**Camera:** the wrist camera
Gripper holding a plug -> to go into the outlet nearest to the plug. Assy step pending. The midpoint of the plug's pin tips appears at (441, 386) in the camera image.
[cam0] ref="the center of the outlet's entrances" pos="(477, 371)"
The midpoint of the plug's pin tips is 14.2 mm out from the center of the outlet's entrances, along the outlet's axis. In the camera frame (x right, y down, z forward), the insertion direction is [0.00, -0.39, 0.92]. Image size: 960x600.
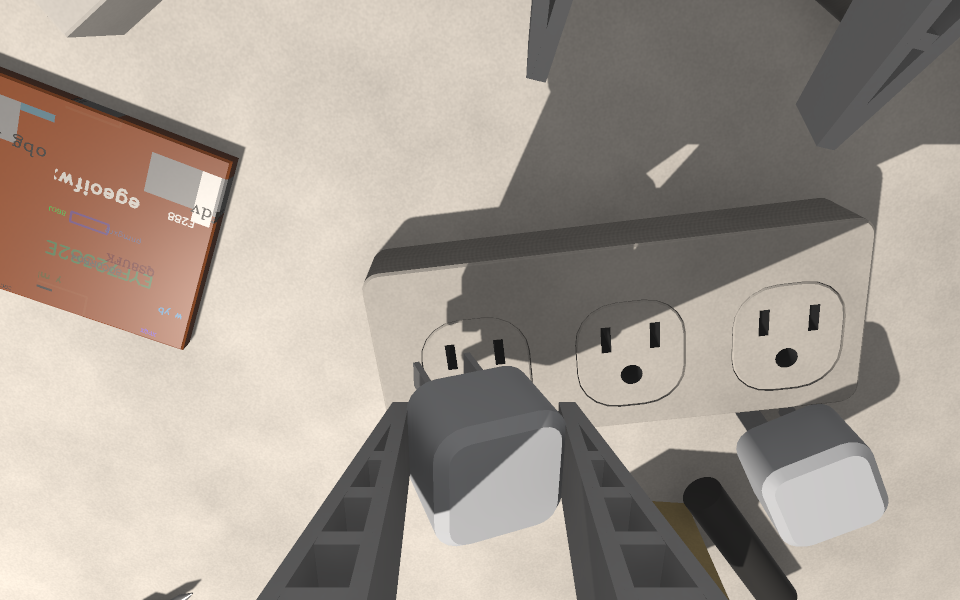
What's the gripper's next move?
Tilt the plug's tail end 21.2° left, pivoting on its tip. Turn it 7.0° counterclockwise, as seen from its tail end. Move the plug 9.0 mm right and 3.7 mm away from the camera. Then push it straight in.
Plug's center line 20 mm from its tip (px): (471, 432)
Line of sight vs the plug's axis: 36.5°
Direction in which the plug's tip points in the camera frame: [-0.36, -0.38, 0.85]
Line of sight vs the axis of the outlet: 29.4°
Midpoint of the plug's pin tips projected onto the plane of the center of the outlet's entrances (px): (443, 358)
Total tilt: 21.2°
